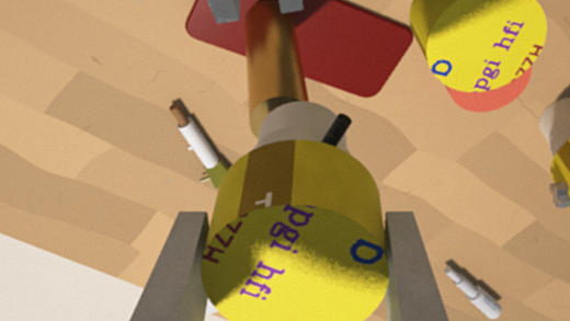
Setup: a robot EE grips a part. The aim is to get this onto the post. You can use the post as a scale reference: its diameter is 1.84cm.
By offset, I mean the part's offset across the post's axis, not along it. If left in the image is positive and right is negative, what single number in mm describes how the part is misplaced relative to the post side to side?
-5.4 mm

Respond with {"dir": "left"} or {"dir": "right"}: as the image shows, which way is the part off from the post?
{"dir": "right"}

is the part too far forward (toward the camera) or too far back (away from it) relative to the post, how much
too far forward, 2.5 mm

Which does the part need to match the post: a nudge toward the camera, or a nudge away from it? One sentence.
It needs a nudge away from the camera.

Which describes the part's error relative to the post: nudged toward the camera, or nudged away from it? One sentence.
It's nudged toward the camera.

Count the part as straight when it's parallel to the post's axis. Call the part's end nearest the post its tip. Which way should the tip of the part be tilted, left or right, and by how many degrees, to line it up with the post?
Left, 7.3 degrees

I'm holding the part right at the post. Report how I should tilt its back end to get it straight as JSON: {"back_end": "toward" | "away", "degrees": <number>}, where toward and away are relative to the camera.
{"back_end": "away", "degrees": 5.9}

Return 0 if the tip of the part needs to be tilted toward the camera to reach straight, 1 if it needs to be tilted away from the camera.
0

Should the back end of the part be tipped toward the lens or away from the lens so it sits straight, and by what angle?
Away from the lens, 5.9°
